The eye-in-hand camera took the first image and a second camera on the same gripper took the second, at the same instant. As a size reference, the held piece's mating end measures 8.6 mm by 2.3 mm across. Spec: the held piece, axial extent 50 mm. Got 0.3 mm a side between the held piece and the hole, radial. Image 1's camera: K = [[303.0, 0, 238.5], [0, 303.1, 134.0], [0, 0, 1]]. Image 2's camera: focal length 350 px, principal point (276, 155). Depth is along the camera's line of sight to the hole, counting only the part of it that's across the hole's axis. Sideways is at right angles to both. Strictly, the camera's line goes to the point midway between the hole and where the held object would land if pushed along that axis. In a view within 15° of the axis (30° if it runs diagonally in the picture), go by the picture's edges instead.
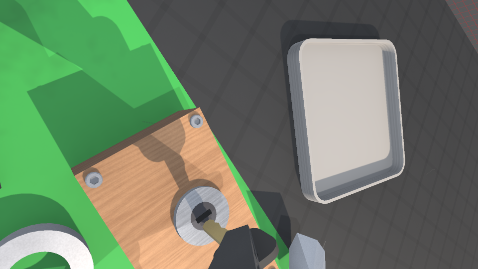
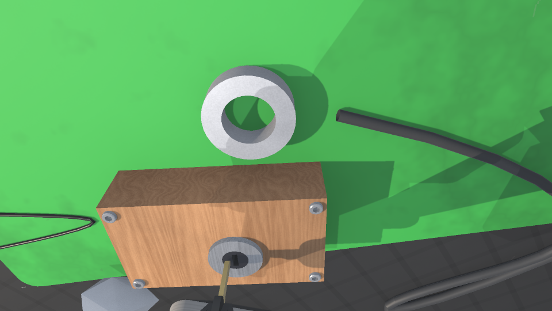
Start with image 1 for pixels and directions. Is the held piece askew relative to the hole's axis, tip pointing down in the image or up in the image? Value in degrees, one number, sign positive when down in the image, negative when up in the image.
-4

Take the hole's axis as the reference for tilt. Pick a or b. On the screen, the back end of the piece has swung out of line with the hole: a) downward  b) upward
a

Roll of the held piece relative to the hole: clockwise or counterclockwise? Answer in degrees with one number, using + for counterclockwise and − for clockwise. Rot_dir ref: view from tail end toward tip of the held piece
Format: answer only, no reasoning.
-4

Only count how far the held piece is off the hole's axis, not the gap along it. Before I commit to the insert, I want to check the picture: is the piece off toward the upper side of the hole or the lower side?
It's off toward the lower side in the picture.

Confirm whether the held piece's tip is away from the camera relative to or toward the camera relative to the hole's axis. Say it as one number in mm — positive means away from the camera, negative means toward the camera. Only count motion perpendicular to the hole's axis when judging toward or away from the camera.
3.4

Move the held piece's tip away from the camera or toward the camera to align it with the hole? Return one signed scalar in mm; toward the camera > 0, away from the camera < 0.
3.4

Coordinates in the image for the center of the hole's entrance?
(203, 216)

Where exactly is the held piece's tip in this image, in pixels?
(208, 222)

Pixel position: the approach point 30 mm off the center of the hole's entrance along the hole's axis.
(233, 232)

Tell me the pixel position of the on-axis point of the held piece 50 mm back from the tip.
(260, 264)

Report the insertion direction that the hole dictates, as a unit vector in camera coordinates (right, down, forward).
[-0.52, -0.01, 0.85]

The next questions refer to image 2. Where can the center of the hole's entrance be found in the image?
(235, 260)

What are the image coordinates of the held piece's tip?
(228, 262)

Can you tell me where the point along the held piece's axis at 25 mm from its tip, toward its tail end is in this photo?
(221, 301)

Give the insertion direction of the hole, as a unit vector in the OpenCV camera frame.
[-0.01, -0.57, 0.82]

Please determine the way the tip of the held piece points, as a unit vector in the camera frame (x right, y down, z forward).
[0.02, -0.51, 0.86]

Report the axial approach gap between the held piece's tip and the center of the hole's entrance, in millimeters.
1.2 mm

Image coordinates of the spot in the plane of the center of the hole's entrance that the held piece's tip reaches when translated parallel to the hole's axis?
(228, 260)

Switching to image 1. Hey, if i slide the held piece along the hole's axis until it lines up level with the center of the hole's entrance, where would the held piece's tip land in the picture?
(207, 221)

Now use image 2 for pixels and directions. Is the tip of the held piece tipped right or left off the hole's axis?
Right

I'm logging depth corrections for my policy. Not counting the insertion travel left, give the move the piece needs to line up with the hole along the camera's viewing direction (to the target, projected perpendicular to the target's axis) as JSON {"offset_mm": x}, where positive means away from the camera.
{"offset_mm": -0.8}

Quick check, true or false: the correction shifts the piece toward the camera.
True
